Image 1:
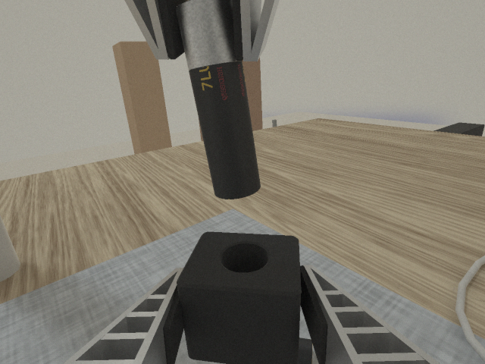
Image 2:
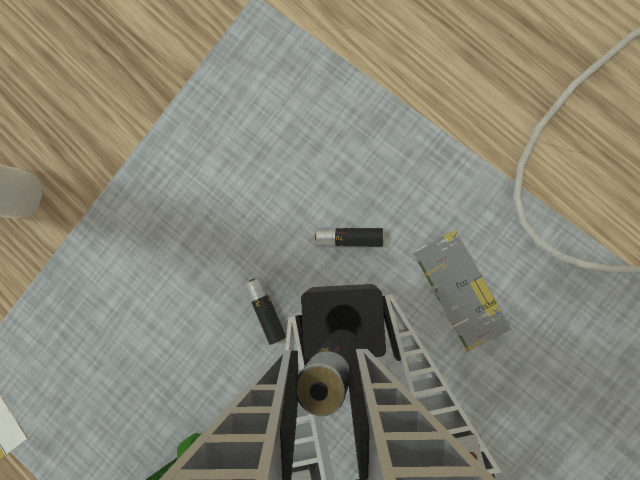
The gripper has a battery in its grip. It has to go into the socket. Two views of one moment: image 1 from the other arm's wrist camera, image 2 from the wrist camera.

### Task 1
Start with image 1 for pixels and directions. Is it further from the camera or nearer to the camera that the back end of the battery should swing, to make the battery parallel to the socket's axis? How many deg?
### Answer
1° nearer
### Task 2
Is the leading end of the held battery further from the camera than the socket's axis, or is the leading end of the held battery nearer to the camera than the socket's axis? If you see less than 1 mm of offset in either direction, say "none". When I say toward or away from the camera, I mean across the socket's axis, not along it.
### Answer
nearer
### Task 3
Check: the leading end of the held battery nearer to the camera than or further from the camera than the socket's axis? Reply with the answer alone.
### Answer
nearer
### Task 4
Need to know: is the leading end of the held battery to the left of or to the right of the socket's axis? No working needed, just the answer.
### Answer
left
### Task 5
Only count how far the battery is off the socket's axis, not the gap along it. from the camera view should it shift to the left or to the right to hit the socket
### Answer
to the right
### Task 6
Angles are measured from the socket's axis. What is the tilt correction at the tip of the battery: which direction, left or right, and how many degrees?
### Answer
Left, 7°
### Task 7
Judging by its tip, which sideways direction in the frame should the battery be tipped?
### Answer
Left
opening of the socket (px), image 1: (244, 255)
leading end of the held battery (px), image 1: (237, 190)
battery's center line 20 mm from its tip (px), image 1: (226, 125)
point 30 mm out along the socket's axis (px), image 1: (240, 176)
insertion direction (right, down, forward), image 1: [0.04, 0.93, 0.36]
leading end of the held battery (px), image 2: (343, 347)
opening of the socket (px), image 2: (343, 323)
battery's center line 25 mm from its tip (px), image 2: (333, 364)
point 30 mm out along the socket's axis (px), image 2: (342, 336)
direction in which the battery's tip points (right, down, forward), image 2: [0.19, 0.04, 0.98]
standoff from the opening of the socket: 27 mm
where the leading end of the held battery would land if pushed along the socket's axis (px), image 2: (343, 333)
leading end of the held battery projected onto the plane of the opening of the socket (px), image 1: (241, 264)
